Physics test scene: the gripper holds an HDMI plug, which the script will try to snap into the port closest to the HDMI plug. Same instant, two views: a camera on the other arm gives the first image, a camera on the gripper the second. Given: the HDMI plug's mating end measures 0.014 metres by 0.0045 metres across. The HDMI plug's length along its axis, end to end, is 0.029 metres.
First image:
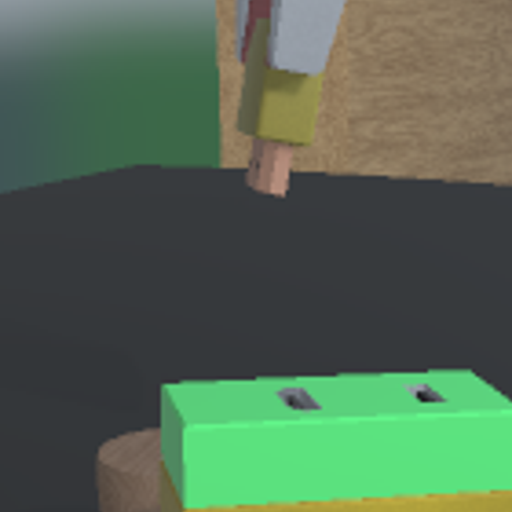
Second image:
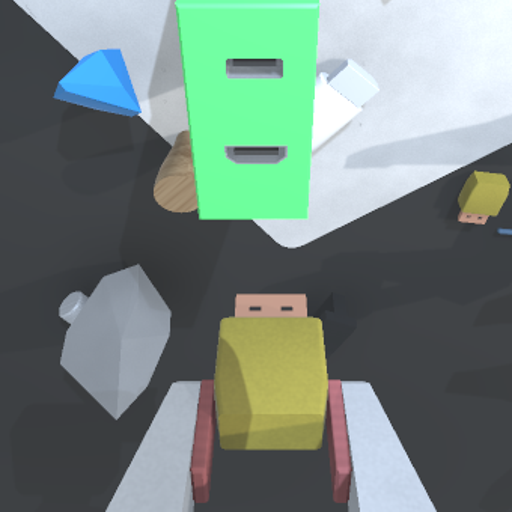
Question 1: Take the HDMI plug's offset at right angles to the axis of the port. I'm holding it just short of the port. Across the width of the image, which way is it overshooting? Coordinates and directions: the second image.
To the right.
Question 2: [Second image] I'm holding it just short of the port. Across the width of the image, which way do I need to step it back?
To the left.
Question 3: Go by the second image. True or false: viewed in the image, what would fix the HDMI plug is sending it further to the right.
False
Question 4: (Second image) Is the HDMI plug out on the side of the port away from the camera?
Yes
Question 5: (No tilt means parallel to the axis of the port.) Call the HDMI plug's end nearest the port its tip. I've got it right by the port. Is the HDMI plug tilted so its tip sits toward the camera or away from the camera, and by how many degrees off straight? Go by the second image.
Tip away from the camera, 11°
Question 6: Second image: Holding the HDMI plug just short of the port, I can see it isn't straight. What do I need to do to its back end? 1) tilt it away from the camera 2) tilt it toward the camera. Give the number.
1
